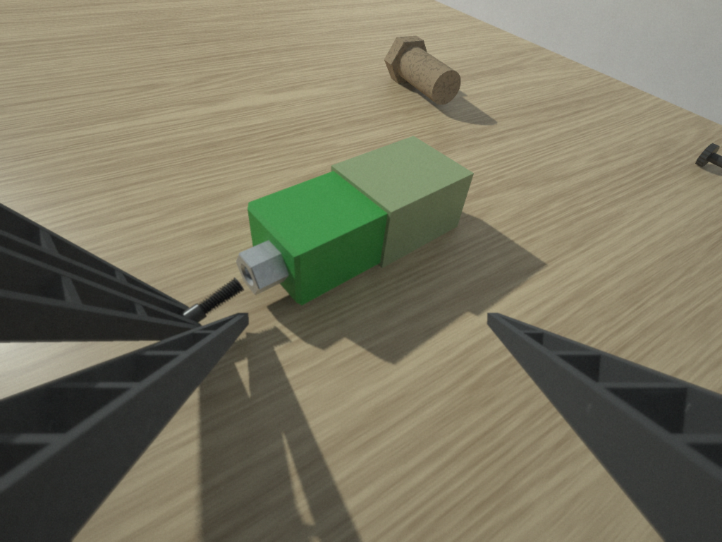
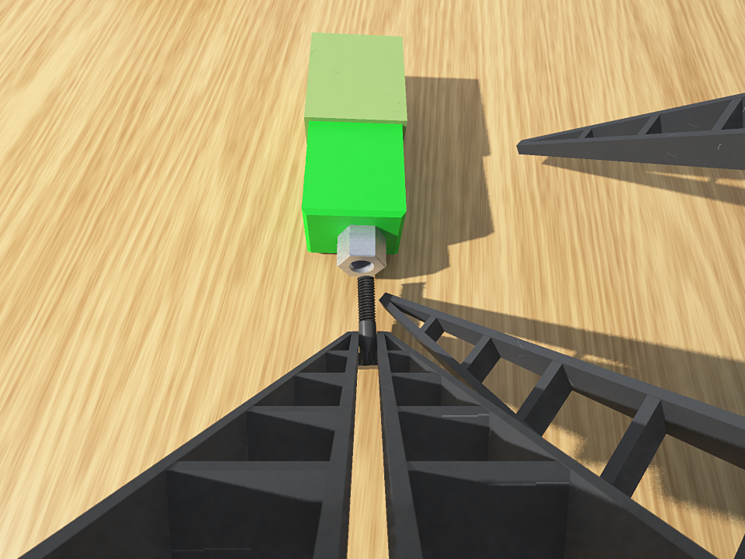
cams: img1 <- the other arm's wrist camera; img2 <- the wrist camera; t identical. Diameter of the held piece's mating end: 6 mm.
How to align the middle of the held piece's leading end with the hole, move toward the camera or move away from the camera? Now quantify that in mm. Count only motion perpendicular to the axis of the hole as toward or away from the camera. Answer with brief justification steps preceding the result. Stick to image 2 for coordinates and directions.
Image 2: tip at [365, 277], hole at [361, 266]
Image 1: tip at [239, 283], hole at [246, 274]
Let g be the gap along the axis, d the offset away from image 2's camera, and s the offset to the right in image 2
s ≈ 1.5 mm
In image 2 it looks 3.8 mm out along the axis: 0.87 g + 0.49 d = 3.8
In image 1 it looks 1.8 mm across the axis (down is positive): 0.69 d + 0.72 s = 1.8
Solving: g = 3.8 mm, d = 1.0 mm
Final answer: toward, 1.0 mm
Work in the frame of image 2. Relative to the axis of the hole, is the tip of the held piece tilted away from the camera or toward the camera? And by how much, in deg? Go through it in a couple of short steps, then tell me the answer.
If it were straight, the held piece would be seen about 62° from end-on
It's seen about 74° from end-on
Its rear end leans 74 - 62 = 12° away from the camera, so its tip points toward the camera
Final answer: toward, 12°
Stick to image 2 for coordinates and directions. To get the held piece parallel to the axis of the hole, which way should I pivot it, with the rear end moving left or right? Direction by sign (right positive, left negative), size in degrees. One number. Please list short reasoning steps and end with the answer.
Tip at [365, 277]
20 mm back along its center line: [367, 336]
If it were straight, that would be at [365, 333]
The difference has a component of 2.2 px right
At about 3.11 px/mm, that's 2.2 / 3.11 = 0.7 mm
Its rear end leans asin(0.7 / 20) = 2° that way, so its tip points left
Final answer: -2
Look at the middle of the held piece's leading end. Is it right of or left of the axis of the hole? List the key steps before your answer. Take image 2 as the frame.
Tip at [365, 277], hole at [361, 266]
Gap along the axis ≈ 3.8 mm
Pushed straight in, it lands at [365, 268]
Its miss has a component of 4.3 px right
Scale that way ≈ 2.93 px/mm
Offset = 4.3 / 2.93 = 1.5 mm
Final answer: right
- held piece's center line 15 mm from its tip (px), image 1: [201, 309]
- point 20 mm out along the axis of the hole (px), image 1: [192, 300]
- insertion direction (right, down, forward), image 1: [0.76, -0.41, 0.50]
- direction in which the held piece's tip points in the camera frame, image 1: [0.74, -0.57, 0.37]
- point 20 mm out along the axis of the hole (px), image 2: [361, 321]
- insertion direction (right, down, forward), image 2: [0.00, -0.89, 0.46]
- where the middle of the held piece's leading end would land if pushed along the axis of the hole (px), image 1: [249, 279]
